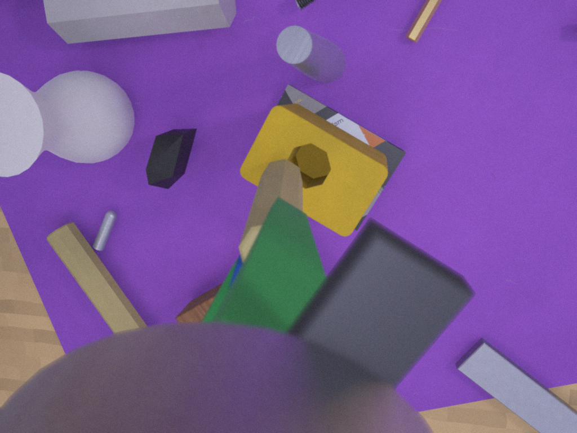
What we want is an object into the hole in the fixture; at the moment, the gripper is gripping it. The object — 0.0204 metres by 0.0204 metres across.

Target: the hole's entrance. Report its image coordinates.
(308, 166)

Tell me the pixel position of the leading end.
(282, 178)

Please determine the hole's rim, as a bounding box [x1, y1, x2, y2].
[286, 143, 330, 188]

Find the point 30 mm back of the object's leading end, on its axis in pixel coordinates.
(279, 194)

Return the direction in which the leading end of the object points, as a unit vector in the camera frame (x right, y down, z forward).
[0.02, -0.32, 0.95]

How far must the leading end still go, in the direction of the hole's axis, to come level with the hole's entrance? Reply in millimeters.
Hard to tell when looking along the axis: about 0 to 7 mm. A look from the side would settle it.

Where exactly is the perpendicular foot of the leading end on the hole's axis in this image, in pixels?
(307, 166)

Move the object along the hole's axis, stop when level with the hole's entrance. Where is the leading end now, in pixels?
(282, 177)

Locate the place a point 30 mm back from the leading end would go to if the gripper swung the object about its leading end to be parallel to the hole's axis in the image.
(270, 188)

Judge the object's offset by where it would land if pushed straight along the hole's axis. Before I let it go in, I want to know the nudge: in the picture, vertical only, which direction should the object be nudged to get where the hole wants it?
Up

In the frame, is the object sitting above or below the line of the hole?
Below

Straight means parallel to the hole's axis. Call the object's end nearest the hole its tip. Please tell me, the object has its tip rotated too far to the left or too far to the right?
Too far to the left.

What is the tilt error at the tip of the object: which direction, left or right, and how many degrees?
Left, 9°

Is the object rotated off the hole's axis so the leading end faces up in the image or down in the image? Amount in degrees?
up, 5 degrees
